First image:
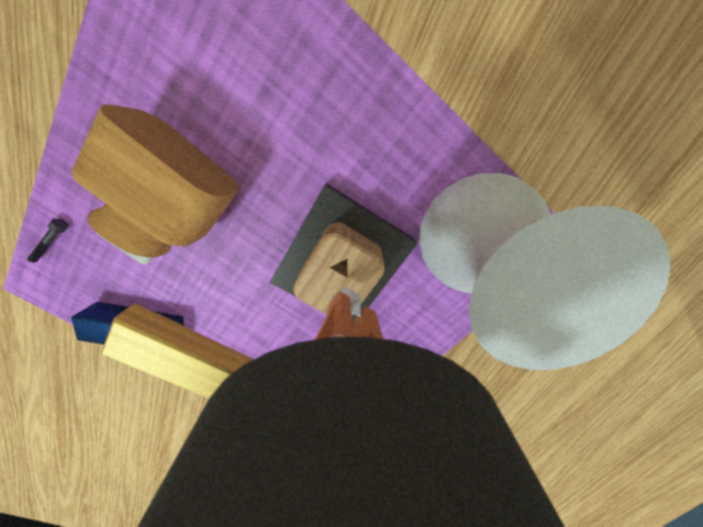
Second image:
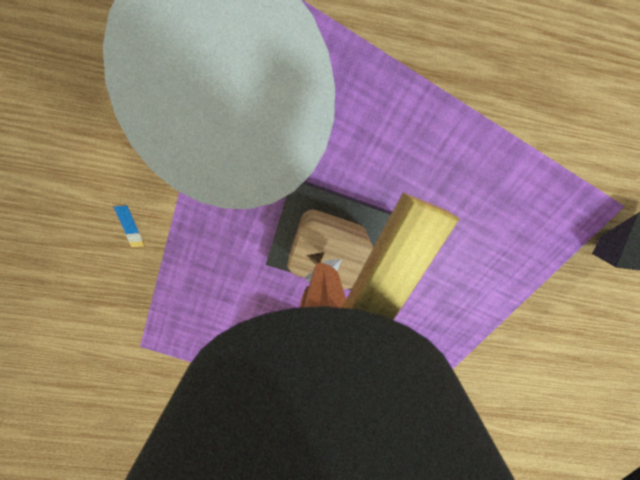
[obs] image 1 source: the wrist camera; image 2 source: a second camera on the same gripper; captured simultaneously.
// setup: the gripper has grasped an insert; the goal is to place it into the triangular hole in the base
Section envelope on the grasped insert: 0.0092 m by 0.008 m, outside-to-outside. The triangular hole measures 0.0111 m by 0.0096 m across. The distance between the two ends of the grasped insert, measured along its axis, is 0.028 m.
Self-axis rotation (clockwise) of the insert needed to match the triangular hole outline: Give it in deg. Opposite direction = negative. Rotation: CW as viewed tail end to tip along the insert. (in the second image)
3
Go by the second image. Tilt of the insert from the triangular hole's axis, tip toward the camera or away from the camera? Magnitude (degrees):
Can't tell exactly from this view: somewhere between 7° away and 36° away. I'd look again from closer, or from another side.
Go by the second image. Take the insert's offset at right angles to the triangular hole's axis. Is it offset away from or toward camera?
Toward
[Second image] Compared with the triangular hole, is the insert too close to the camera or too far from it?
Too close
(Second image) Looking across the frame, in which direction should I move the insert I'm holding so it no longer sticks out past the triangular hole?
To the left.
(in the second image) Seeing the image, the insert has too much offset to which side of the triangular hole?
The right
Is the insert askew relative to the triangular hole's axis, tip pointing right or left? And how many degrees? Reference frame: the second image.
Unclear from this view: probably between 1° right and 31° right. I'd look again from closer, or from another side.
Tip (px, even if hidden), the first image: (340, 295)
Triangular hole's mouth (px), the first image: (341, 268)
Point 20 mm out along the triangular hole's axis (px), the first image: (338, 286)
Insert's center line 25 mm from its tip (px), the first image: (353, 305)
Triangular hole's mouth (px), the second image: (316, 258)
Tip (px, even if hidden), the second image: (335, 263)
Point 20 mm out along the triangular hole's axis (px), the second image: (315, 277)
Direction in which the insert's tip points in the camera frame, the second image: [0.38, -0.21, 0.90]
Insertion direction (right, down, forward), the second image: [0.00, -0.43, 0.90]
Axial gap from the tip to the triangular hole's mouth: 10.1 mm
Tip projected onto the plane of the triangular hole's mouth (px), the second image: (334, 254)
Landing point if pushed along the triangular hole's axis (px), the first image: (341, 286)
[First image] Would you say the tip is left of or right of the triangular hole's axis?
Right
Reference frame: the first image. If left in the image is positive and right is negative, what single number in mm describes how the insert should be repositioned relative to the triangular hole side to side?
+1.5 mm
